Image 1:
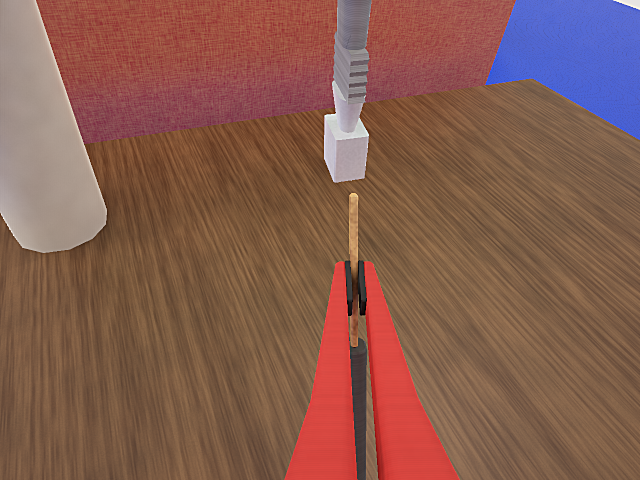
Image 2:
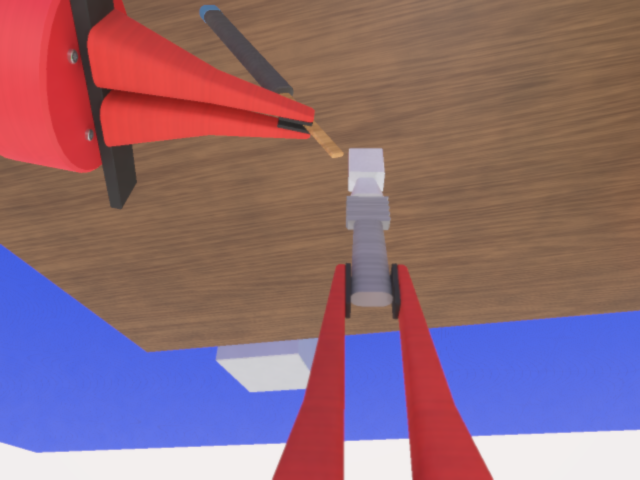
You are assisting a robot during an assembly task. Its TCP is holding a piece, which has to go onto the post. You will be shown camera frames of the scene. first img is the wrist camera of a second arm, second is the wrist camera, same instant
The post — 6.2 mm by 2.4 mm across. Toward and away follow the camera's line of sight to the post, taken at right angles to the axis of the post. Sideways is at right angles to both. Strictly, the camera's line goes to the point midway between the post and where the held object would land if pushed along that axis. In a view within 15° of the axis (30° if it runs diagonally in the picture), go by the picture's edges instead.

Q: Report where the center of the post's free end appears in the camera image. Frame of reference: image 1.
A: (353, 193)

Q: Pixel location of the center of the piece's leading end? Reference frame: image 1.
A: (343, 167)

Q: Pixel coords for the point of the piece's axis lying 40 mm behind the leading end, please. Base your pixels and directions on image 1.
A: (351, 38)

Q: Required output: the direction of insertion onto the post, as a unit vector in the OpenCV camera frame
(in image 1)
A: [0.02, 0.97, 0.23]

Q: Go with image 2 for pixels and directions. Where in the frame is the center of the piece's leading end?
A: (365, 158)

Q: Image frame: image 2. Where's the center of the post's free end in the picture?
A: (338, 155)

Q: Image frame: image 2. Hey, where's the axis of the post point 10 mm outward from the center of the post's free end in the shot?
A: (351, 170)

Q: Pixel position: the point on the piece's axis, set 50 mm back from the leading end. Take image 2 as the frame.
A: (369, 248)

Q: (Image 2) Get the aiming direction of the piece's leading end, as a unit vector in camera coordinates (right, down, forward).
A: [0.04, -0.74, 0.67]

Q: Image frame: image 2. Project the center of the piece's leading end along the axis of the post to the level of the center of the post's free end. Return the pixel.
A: (355, 147)

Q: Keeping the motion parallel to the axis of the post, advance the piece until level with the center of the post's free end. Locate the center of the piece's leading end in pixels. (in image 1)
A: (343, 190)

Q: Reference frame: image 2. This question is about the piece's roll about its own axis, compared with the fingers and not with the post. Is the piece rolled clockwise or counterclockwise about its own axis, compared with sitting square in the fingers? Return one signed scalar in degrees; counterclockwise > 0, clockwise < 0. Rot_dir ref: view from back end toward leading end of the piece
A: -0.6

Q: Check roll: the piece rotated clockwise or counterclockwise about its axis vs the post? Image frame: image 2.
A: Counterclockwise

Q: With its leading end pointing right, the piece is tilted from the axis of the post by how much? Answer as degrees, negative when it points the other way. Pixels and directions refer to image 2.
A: 23.6

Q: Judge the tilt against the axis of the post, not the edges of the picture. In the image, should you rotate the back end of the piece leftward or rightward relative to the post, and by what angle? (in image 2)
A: Rightward, 23.6°

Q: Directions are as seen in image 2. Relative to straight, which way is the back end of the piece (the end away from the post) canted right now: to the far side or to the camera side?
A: Camera side

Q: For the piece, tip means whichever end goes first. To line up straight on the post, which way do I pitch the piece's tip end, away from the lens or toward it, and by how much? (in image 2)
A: Toward the lens, 24.6°
